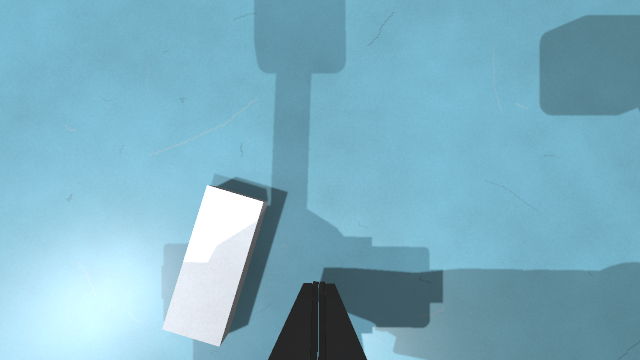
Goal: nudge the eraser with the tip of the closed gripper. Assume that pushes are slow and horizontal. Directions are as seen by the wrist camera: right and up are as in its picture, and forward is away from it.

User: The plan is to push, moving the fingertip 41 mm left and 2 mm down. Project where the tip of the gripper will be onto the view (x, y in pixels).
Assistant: (218, 298)

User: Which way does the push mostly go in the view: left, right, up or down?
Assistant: left

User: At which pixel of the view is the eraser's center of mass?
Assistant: (218, 261)

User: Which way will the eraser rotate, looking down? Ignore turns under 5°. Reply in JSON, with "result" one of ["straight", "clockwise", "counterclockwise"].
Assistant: {"result": "clockwise"}

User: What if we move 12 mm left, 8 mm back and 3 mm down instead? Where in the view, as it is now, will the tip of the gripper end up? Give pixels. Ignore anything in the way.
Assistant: (289, 308)
